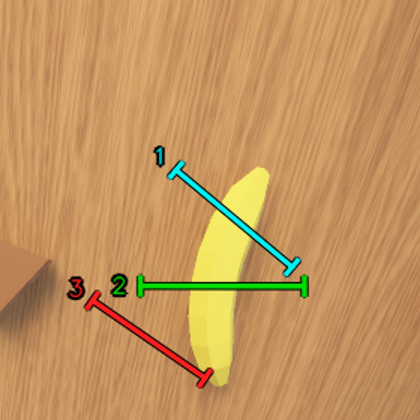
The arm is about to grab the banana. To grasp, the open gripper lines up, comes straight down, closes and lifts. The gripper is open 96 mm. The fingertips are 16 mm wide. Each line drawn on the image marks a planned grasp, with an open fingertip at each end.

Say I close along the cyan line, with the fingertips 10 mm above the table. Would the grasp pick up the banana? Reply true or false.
true
